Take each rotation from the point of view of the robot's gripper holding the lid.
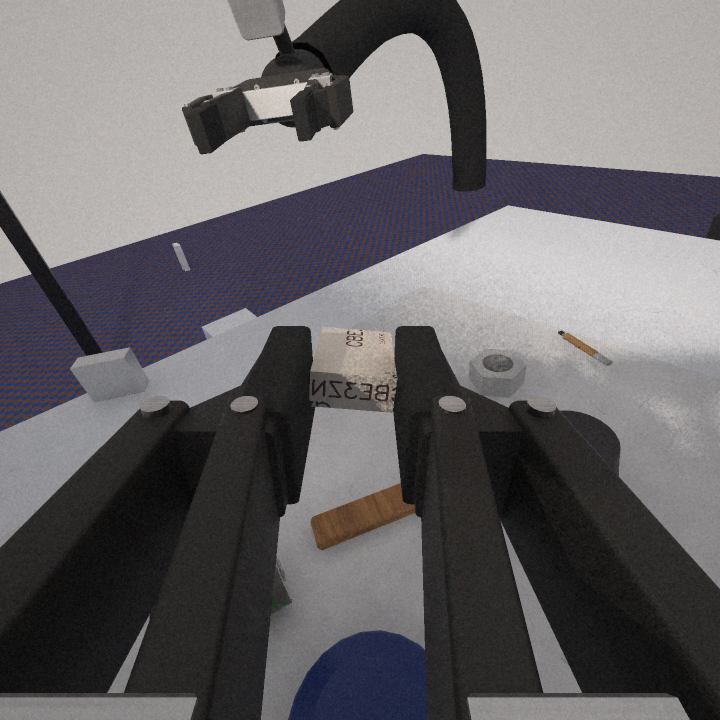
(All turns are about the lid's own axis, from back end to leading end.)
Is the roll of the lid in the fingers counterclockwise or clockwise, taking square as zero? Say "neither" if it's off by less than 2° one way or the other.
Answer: clockwise

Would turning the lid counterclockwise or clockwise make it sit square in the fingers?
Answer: counterclockwise
